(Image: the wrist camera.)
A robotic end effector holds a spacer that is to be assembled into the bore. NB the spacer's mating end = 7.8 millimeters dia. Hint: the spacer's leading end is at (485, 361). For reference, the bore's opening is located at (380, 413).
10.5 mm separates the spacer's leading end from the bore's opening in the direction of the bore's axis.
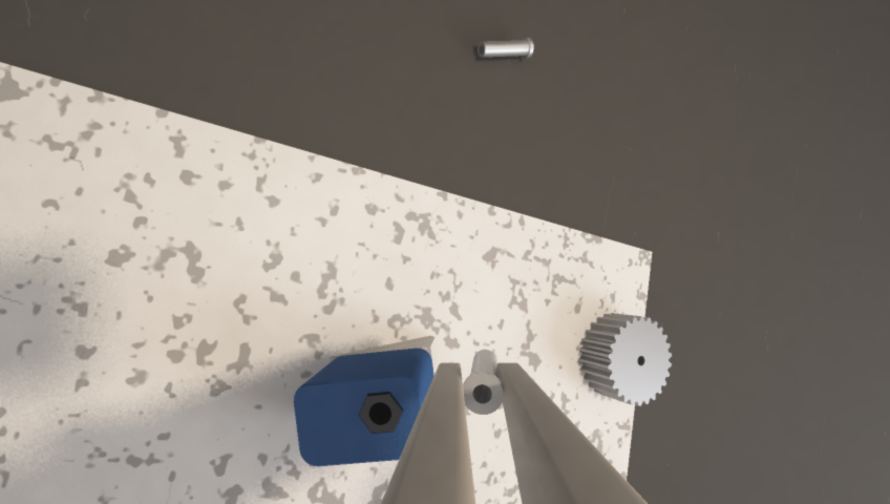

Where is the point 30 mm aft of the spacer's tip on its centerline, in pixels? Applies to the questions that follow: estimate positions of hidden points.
(482, 393)

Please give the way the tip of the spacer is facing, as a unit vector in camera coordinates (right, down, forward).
[0.12, -0.02, 0.99]

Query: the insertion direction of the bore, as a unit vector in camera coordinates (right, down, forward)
[0.08, -0.02, 1.00]

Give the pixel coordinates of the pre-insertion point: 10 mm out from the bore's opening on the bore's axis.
(373, 425)

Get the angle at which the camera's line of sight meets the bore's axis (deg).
25°

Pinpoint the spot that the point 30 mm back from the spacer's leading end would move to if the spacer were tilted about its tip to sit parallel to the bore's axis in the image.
(487, 393)

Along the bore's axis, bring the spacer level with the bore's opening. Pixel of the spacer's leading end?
(484, 353)

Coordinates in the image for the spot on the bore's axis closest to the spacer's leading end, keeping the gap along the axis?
(373, 426)

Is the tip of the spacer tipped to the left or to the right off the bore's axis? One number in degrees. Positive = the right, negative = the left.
+2

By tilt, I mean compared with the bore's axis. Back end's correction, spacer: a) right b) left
a

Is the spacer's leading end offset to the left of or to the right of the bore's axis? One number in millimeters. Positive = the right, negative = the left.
+28

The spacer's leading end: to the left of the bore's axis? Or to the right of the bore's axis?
Right

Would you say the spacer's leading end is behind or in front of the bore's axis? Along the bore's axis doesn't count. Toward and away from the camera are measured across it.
In front

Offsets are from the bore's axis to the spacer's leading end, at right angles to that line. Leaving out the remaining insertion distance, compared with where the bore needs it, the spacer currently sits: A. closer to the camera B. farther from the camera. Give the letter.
A
